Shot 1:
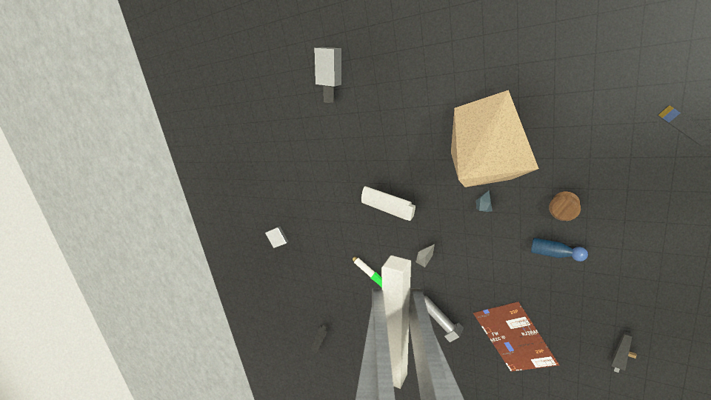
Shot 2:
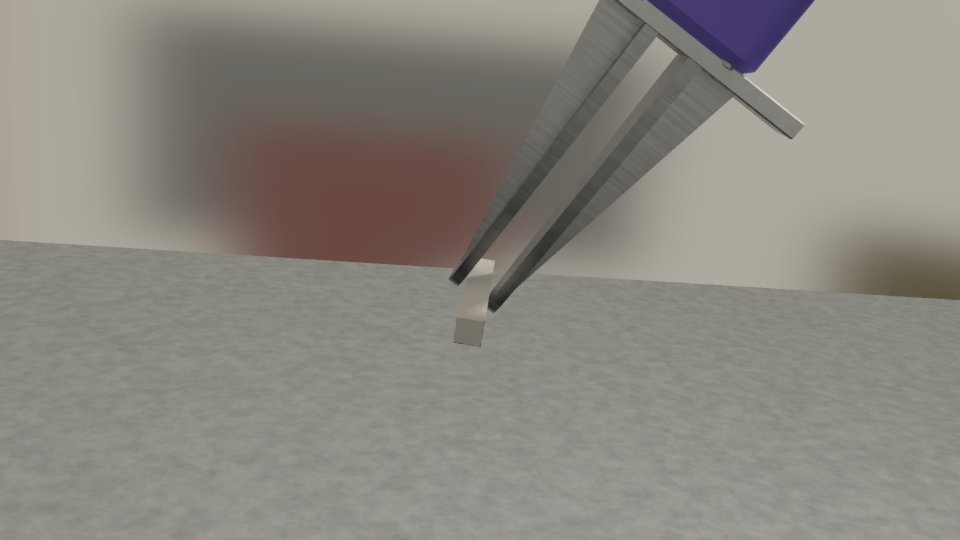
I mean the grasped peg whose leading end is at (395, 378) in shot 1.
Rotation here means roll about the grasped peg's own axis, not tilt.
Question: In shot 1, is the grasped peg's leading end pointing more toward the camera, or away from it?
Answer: Away
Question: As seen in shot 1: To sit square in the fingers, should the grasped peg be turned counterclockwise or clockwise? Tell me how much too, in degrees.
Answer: Counterclockwise, 27.8°
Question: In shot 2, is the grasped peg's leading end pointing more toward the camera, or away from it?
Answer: Toward
